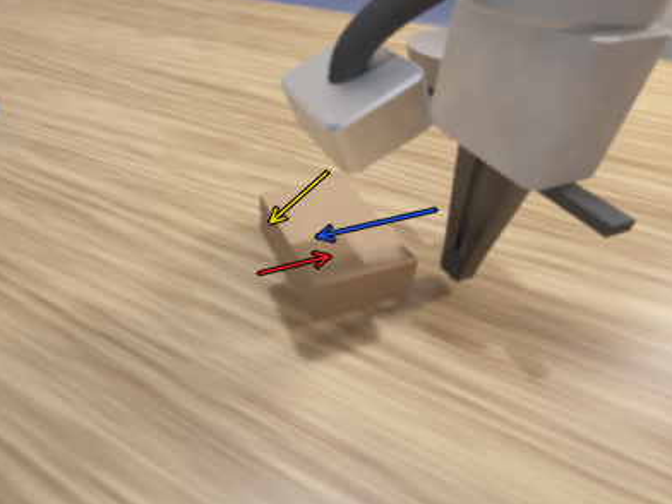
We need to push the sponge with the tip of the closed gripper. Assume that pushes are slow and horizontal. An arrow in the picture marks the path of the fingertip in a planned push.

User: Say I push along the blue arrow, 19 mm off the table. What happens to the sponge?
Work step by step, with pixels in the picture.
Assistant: The push goes from [435, 209] to [318, 236].
In the picture, it goes mostly left.
The center of mass is at [330, 240]. Projected to the push's height, it's at [330, 233].
The push's line passes through the center of mass.
Pushing left, through the center of mass, slides it with almost no turn.
Answer: It slides along with almost no turn.
